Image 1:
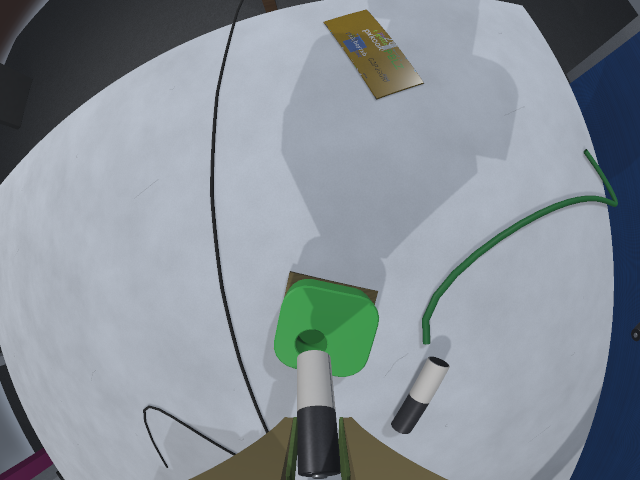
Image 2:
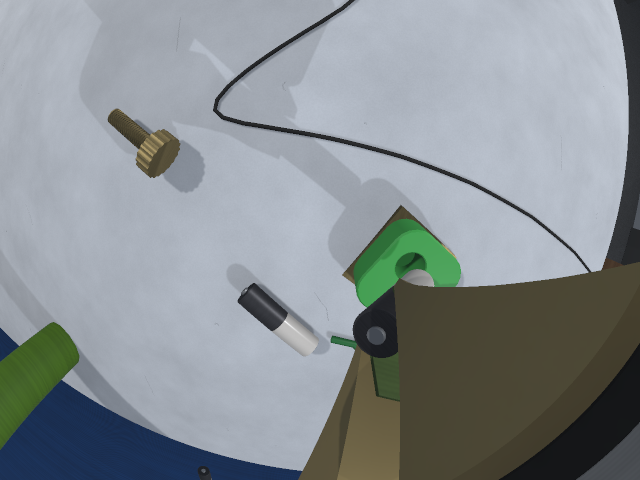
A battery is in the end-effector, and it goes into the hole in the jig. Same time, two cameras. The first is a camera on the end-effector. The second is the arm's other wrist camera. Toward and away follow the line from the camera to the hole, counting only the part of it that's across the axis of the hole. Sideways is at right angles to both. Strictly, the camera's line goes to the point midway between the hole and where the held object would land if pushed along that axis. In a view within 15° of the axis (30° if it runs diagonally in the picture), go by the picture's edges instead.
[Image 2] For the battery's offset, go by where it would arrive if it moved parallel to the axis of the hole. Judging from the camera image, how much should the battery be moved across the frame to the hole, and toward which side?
1 mm toward the right
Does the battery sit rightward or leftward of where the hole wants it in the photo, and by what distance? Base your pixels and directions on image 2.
Leftward, 1 mm
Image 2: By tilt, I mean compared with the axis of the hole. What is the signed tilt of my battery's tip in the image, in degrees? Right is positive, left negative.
17°
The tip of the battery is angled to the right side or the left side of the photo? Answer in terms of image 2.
It is angled to the right side.
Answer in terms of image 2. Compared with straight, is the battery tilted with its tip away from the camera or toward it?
It's tilted with its tip away from the camera.
